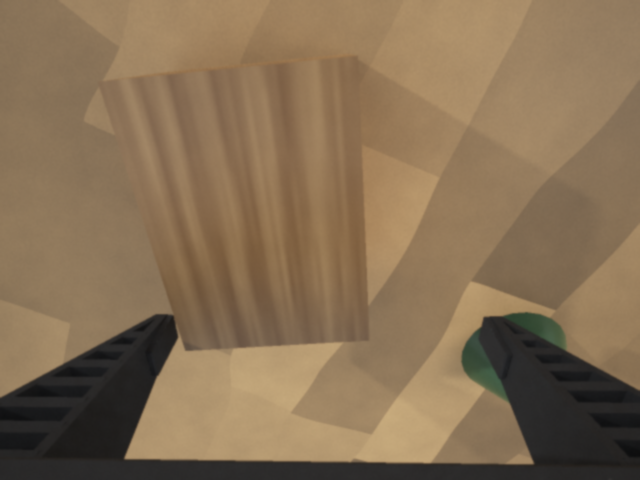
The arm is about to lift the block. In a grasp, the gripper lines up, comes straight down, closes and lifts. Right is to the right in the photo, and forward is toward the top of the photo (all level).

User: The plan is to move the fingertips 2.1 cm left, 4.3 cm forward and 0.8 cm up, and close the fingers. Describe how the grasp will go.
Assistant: It's held firmly, and lifts cleanly.

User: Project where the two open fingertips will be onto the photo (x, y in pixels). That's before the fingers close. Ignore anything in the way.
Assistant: (69, 226) and (443, 226)

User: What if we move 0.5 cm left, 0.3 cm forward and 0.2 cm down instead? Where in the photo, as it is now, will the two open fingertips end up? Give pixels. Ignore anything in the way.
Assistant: (164, 314) and (466, 316)

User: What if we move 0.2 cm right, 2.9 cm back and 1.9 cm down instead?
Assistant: (207, 350) and (456, 352)
